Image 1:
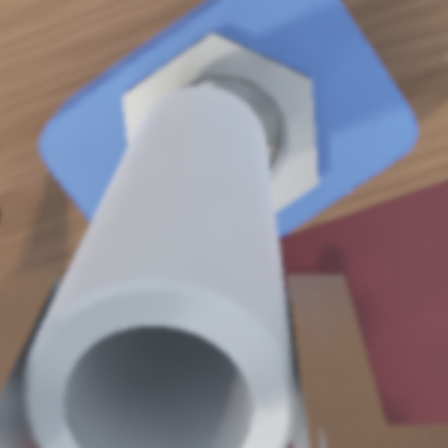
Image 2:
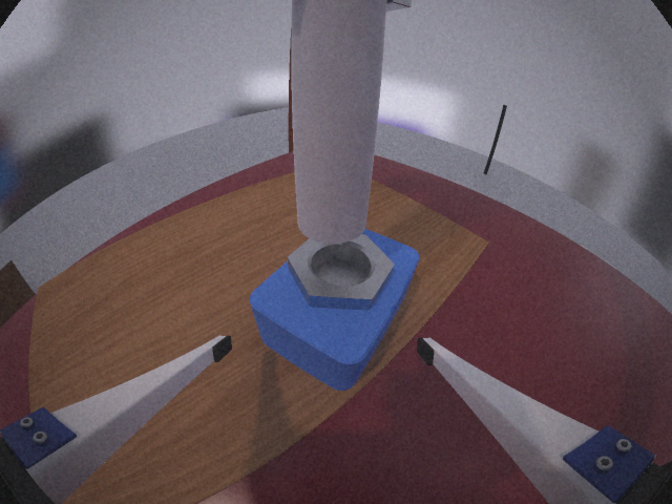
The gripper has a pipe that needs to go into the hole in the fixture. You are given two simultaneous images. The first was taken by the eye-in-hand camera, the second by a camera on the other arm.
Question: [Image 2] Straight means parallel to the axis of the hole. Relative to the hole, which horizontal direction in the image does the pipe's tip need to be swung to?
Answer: Left
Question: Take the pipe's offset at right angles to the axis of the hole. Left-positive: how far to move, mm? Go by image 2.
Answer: -7 mm
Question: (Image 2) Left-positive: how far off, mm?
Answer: 7 mm
